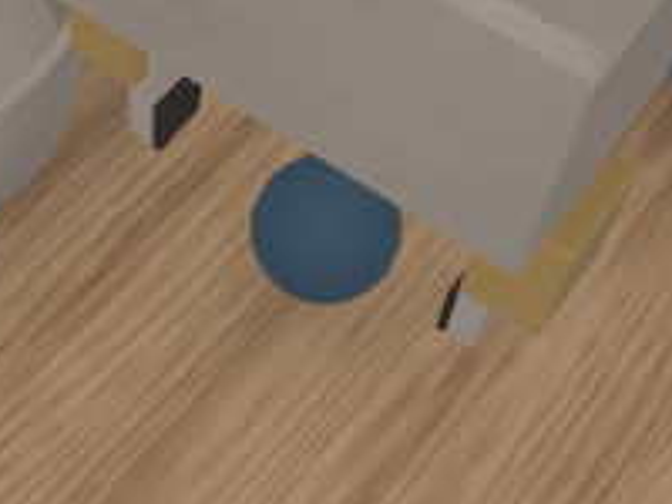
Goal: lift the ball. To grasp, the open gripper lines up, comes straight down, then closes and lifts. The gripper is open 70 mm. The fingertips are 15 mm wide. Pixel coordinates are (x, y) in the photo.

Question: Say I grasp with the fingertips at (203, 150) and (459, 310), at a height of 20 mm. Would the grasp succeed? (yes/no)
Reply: yes
